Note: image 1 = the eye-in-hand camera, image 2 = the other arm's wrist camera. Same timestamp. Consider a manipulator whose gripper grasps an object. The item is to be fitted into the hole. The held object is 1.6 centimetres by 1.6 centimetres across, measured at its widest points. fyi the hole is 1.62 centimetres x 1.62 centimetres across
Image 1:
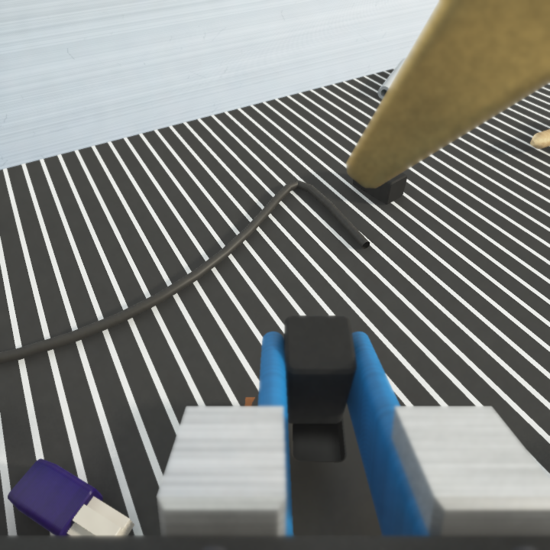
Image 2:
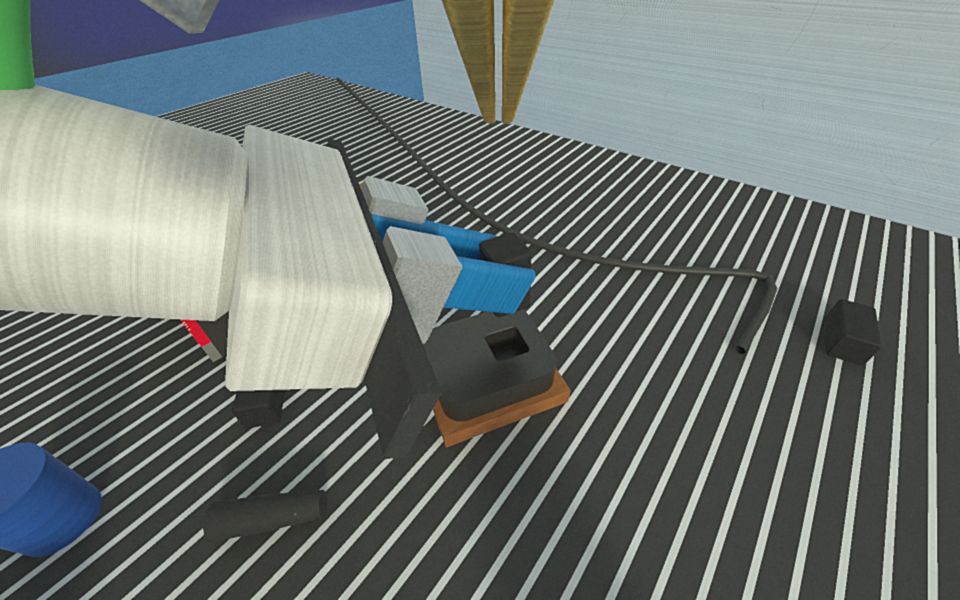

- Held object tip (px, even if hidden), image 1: [311, 397]
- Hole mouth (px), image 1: [318, 434]
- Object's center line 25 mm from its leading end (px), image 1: [318, 350]
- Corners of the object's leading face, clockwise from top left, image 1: [285, 374], [334, 374], [339, 421], [286, 421]
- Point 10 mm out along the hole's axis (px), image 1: [320, 420]
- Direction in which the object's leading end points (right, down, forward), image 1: [0.00, 0.66, 0.75]
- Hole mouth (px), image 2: [507, 342]
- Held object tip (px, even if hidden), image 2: [506, 301]
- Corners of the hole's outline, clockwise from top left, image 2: [483, 335], [515, 325], [531, 350], [497, 361]
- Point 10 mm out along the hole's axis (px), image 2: [507, 328]
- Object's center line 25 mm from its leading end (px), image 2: [505, 255]
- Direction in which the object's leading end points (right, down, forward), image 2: [0.07, 0.71, 0.71]
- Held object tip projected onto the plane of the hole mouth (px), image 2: [505, 337]
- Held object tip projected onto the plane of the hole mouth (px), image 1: [307, 432]
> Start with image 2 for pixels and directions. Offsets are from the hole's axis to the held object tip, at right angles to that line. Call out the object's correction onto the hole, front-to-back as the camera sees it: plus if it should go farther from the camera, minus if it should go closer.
-3.4 mm
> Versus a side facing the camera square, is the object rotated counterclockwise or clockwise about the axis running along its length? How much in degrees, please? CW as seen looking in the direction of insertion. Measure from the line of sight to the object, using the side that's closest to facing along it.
Counterclockwise, 24°
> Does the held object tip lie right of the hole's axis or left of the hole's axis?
Left
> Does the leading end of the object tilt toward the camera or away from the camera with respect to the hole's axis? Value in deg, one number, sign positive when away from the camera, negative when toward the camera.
1
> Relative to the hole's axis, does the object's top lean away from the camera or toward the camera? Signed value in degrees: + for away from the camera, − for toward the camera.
-1
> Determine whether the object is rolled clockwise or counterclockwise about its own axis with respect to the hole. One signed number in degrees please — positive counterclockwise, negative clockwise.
1
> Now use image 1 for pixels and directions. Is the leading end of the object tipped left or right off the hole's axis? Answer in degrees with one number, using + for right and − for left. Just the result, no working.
-1
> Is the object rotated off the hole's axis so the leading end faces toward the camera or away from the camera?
Away
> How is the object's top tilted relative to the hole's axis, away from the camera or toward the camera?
Toward
